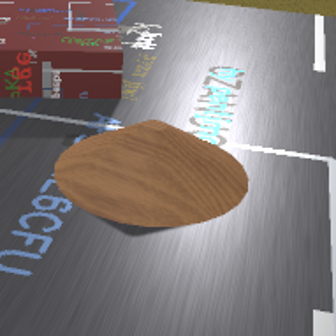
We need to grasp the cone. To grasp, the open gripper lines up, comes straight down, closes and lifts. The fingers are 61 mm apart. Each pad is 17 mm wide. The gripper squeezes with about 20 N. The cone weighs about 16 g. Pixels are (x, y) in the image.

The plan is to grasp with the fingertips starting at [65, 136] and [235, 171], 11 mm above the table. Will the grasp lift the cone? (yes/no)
no
